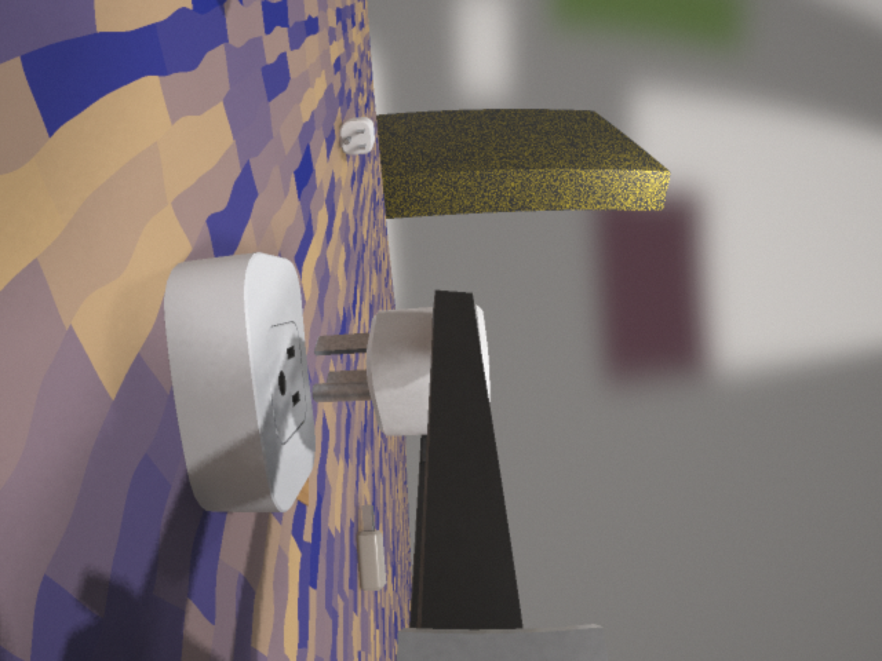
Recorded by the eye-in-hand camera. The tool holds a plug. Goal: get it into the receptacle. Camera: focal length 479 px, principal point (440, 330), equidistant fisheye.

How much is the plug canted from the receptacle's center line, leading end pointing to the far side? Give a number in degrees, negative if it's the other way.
4
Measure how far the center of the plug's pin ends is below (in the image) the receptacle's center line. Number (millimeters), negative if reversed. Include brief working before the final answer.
Leading end at (318, 377), receptacle at (288, 379)
Gap along the axis ≈ 7.9 mm
Pushed straight in, it lands at (289, 378)
Its miss has a component of 0.2 px toward the top of the picture
Scale that way ≈ 3.82 px/mm
Offset = 0.2 / 3.82 = 0.1 mm
Answer: -0.1
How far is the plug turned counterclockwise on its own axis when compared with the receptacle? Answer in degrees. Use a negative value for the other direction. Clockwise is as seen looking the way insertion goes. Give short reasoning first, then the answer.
Across its leading end, its midline runs from (311, 356) to (324, 396)
Matched to the receptacle, that would run from (315, 350) to (321, 403)
So it's rolled about 33° counterclockwise
Answer: 33
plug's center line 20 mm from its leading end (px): (393, 373)
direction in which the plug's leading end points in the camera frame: [-1.00, 0.07, 0.04]
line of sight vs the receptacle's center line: 74°
